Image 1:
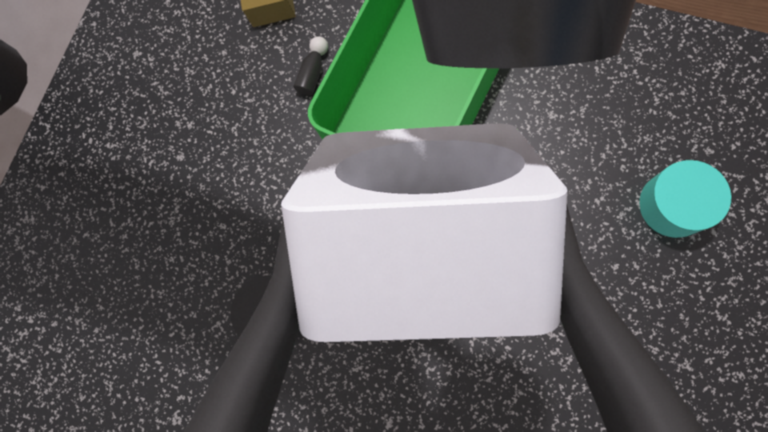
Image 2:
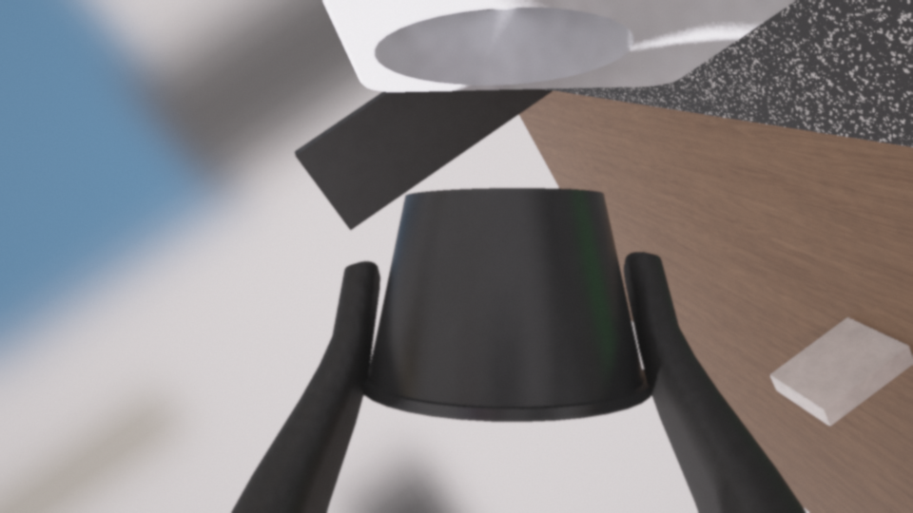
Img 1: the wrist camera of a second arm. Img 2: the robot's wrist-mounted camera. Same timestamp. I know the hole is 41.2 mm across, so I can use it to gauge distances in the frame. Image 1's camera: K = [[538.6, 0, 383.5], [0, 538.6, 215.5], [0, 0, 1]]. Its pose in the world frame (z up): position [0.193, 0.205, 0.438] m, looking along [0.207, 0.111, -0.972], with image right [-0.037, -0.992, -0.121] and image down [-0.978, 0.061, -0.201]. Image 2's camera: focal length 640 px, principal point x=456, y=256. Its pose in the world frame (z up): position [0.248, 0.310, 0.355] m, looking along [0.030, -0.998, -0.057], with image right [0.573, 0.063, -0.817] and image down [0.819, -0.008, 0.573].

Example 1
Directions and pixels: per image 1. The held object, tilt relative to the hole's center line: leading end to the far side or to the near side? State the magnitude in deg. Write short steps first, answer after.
If it were straight, the held object would be seen about 85° from end-on
It's seen about 83° from end-on
Its rear end leans 85 - 83 = 2° to the near side, so its leading end points to the far side
=> Far side, 2°

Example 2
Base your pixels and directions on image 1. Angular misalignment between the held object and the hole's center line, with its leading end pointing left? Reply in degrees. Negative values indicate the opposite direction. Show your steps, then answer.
Leading end at x=519, y=54
10 mm back along its center line: x=520, y=2
If it were straight, that would be at x=520, y=2
The difference has a component of 0.3 px right
At about 5.19 px/mm, that's 0.3 / 5.19 = 0.1 mm
Its rear end leans asin(0.1 / 10) = 1° that way, so its leading end points left
=> 1

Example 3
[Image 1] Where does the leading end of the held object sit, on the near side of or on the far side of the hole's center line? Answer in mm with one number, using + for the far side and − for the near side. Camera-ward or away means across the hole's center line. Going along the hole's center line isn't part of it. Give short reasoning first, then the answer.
Image 1: leading end at x=519, y=54, hole at x=428, y=163
Image 2: leading end at x=503, y=195, hole at x=502, y=53
Let g be the gap along the axis, d the offset away from image 1's camera, and s the offset to the right in image 1
s ≈ 19.3 mm
In image 1 it looks 21.3 mm out along the axis: 0.96 g + 0.28 d - 0.02 s = 21.3
In image 2 it looks -0.4 mm across the axis (right is positive): 0.98 d - 0.21 s = -0.4
Solving: g = 21.5 mm, d = 3.7 mm
=> 3.7
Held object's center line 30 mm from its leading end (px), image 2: x=503, y=350
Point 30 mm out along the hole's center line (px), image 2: x=506, y=239
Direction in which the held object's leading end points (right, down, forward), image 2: [0.00, -1.00, -0.02]
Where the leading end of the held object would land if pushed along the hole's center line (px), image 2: x=500, y=83
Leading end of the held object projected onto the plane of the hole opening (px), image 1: x=517, y=156

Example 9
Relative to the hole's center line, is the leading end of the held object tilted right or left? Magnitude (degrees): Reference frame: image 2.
Right, 1°

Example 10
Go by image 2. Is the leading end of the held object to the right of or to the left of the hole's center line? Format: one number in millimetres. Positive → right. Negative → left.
-0.4
